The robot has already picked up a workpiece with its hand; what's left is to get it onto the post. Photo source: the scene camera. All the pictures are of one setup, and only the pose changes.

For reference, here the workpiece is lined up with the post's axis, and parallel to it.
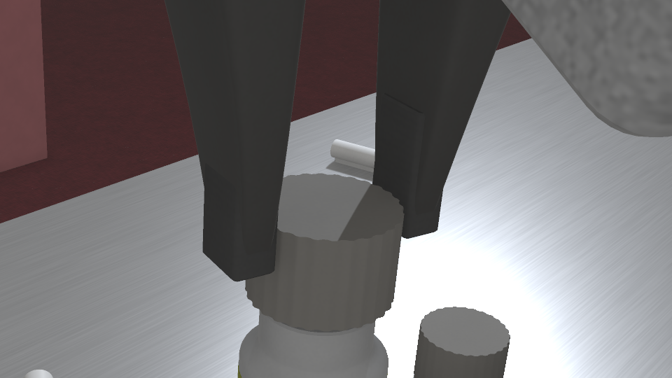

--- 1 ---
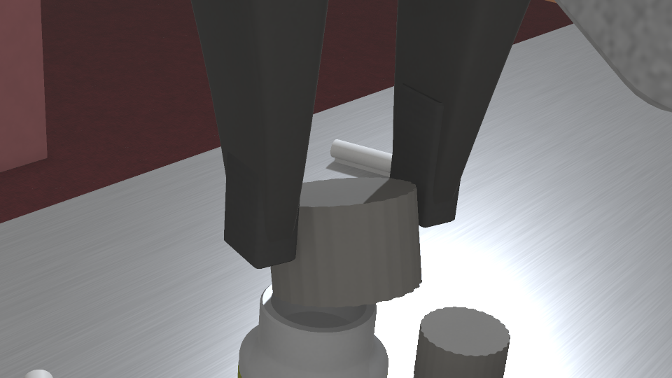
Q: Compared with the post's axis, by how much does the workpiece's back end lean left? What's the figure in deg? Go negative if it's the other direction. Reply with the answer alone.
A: +9
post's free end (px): [318, 301]
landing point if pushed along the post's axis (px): [345, 303]
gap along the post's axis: 5 mm

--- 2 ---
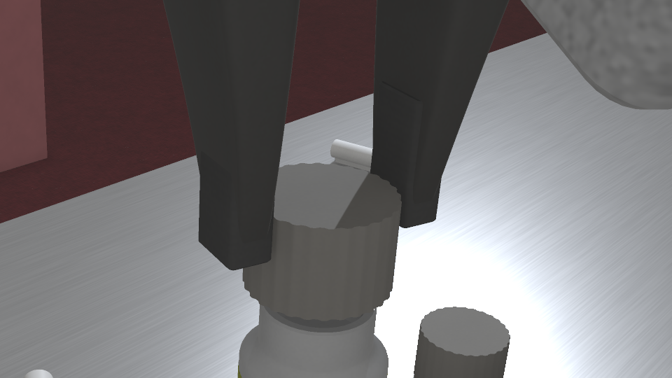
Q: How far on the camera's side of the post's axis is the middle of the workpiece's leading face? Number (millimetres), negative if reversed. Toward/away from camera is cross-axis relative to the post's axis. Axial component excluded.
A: +1
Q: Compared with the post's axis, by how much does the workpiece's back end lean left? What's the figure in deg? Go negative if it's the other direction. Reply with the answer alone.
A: +1
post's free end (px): [318, 301]
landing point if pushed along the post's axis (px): [315, 302]
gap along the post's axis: 6 mm

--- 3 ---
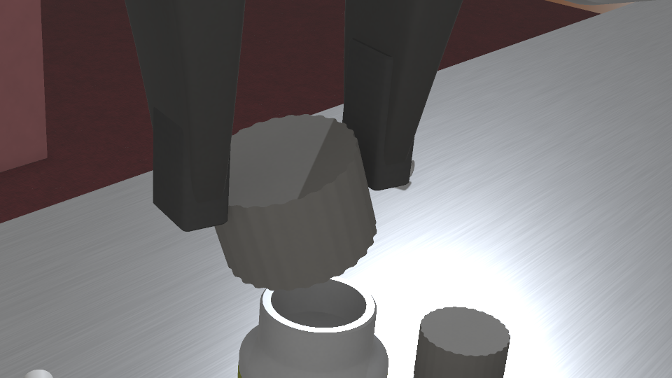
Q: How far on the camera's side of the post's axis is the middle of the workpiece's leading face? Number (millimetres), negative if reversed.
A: +2
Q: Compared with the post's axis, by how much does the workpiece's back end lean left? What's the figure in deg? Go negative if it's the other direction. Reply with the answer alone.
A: +16
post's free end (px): [318, 301]
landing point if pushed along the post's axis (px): [296, 305]
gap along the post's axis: 16 mm

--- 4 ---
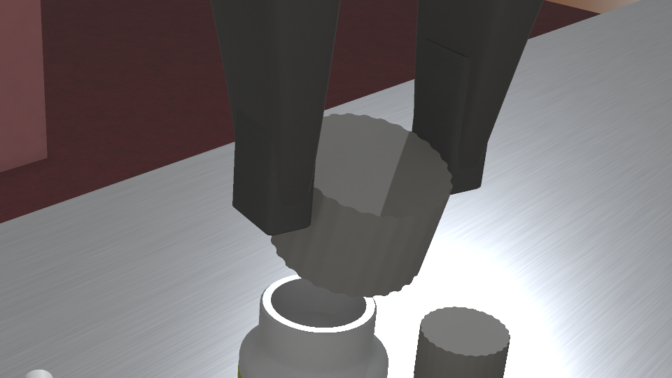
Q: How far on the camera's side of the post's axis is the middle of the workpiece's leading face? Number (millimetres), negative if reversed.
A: +6
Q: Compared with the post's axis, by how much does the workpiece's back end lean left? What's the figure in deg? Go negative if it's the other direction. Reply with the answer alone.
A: -10
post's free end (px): [318, 301]
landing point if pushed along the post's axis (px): [338, 317]
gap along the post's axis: 18 mm

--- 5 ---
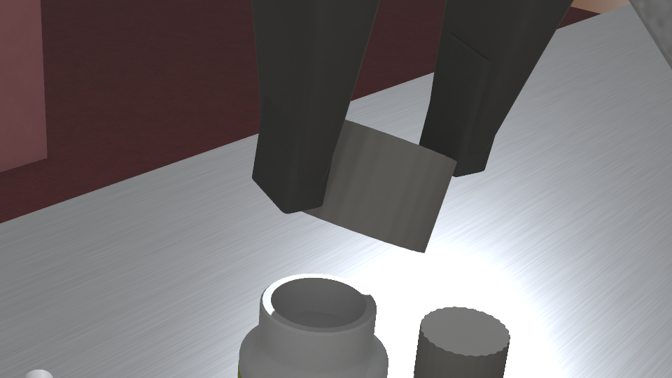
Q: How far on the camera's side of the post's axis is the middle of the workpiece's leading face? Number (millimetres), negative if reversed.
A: -5
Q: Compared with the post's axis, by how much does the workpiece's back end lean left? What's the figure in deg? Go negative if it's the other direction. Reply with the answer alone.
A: -14
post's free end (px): [318, 301]
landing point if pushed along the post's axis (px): [347, 292]
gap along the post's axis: 16 mm

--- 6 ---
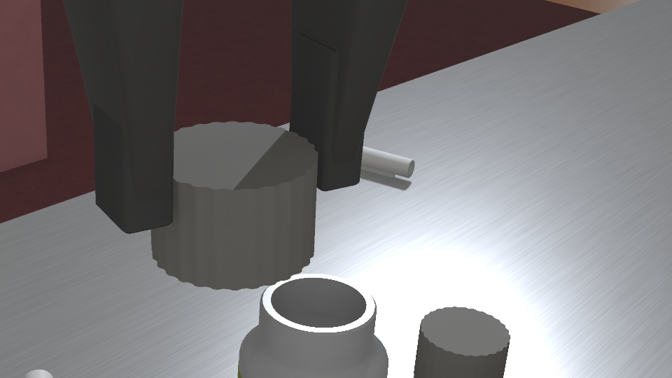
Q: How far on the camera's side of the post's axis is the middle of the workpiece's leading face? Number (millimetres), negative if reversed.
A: +11
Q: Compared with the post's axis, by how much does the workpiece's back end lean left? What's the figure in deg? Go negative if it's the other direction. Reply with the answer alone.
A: +2
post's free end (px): [318, 301]
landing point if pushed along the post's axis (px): [230, 323]
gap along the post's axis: 18 mm

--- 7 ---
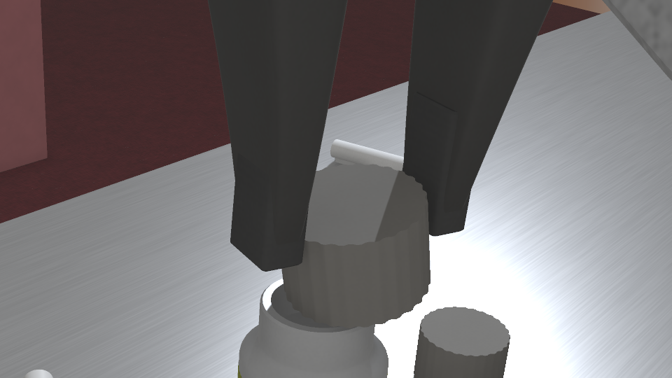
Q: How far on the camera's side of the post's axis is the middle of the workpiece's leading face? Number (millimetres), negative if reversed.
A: -4
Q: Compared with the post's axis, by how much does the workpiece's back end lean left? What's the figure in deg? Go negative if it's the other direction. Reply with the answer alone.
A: +9
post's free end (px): [318, 301]
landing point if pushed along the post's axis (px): [355, 295]
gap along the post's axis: 4 mm
